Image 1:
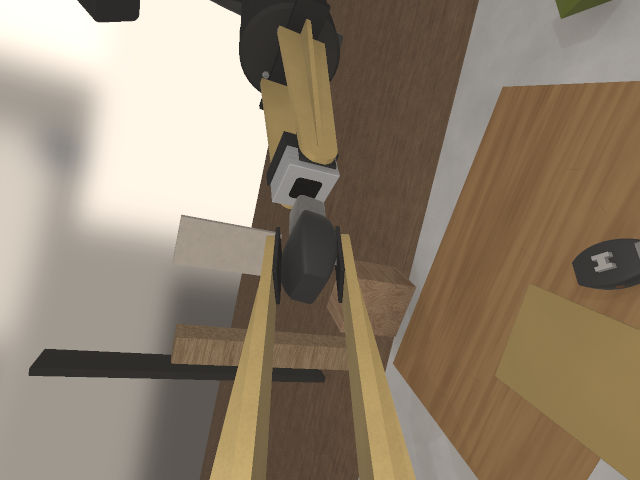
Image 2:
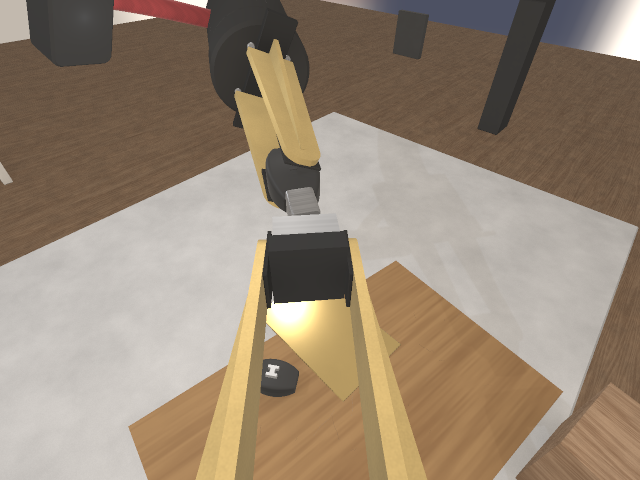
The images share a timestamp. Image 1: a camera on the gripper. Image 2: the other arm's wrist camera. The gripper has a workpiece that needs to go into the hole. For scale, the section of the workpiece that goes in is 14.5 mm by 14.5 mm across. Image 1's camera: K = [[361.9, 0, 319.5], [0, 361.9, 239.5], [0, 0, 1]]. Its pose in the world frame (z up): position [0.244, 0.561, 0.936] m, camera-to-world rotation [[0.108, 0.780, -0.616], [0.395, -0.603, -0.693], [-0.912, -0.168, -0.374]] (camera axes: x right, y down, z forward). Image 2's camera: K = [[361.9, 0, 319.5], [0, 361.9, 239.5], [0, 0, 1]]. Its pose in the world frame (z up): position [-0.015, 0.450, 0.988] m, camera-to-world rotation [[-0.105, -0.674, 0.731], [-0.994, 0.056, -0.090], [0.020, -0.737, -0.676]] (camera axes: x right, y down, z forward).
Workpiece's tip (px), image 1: (307, 208)
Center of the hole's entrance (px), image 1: (305, 189)
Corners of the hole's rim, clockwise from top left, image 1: (297, 176), (323, 182), (312, 202), (287, 196)
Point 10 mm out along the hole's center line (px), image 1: (307, 203)
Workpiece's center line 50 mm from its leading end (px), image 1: (308, 282)
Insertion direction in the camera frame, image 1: [-0.14, -0.79, 0.60]
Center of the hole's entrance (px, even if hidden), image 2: (304, 238)
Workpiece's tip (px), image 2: (306, 222)
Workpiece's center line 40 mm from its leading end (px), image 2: (290, 169)
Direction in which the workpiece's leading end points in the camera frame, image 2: [0.24, 0.75, -0.61]
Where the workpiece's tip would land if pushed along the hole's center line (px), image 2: (308, 238)
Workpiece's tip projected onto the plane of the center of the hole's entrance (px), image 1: (304, 191)
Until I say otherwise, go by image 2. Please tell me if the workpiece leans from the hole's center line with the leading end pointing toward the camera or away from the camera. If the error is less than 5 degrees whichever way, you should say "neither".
Away
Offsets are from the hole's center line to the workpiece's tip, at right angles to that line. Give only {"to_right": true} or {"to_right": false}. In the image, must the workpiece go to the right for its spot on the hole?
{"to_right": false}
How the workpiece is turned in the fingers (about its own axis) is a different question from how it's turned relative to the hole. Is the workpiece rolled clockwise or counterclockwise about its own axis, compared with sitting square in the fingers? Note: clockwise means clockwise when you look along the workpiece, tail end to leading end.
Clockwise
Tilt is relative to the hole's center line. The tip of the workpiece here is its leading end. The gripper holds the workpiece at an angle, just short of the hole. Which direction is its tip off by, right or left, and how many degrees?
Right, 7 degrees
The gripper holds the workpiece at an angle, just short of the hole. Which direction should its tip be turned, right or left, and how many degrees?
Left, 7 degrees
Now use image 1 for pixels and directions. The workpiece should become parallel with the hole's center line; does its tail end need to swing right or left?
Right
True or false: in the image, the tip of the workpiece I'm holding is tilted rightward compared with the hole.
True
